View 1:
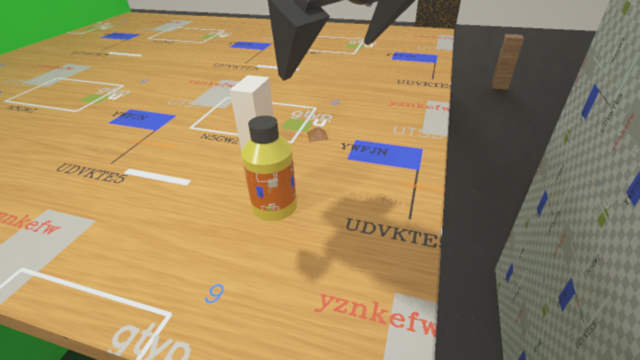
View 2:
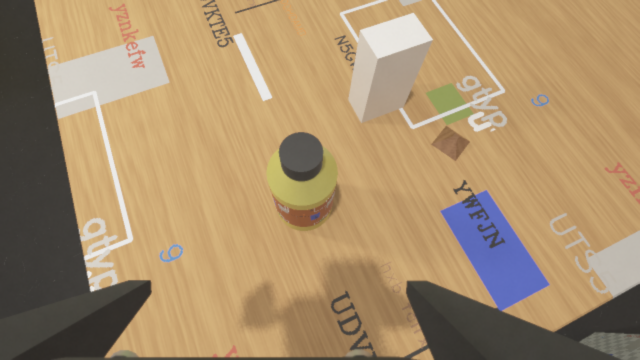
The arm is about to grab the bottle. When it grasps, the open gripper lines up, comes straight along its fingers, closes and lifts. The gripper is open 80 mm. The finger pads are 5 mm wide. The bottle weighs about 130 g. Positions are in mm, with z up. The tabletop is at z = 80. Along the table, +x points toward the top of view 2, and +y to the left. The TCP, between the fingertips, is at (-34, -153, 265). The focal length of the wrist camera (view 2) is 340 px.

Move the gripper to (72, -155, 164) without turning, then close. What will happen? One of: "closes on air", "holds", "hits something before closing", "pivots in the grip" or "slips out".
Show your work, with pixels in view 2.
Open fingertips: (245, 142) and (358, 143)
Their height above the table: 84 mm
Way in: clear.
The fingers overlap it by 26 mm from their tips.
Width at the pads: 27 mm
Once gripped, the pads press on it head-on.
Weight: about 130 g
Center of mass: (303, 186)
The pads can hold that.
Answer: holds
